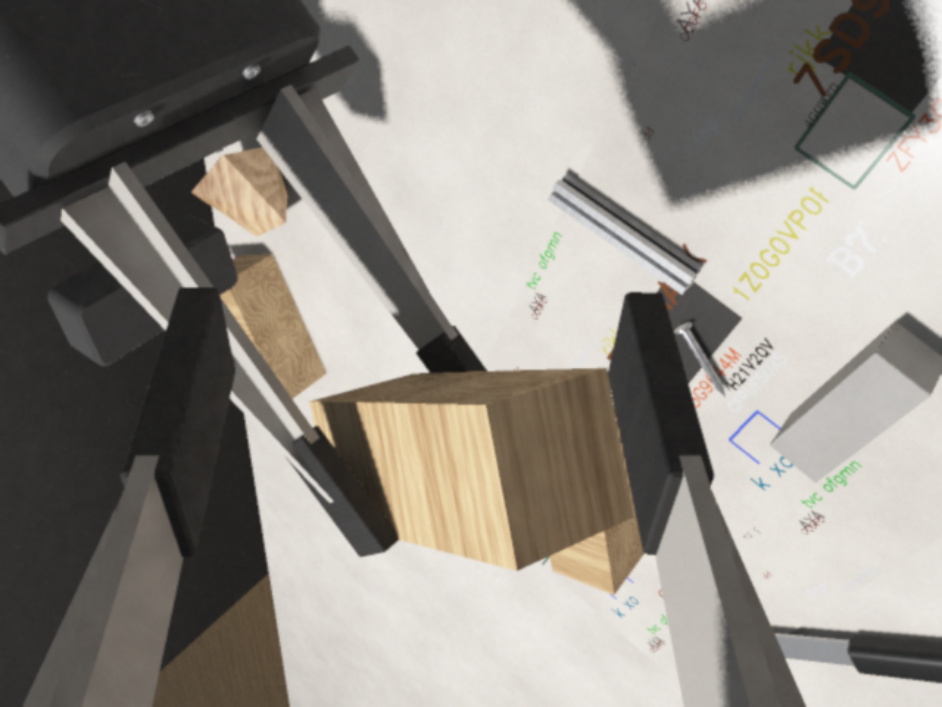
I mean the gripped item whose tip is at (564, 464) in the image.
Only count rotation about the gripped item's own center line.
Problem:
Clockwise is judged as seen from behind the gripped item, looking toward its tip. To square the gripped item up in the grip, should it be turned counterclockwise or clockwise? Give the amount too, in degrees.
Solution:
19° clockwise
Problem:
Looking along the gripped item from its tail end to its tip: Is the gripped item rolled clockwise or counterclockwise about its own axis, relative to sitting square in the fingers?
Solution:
Counterclockwise
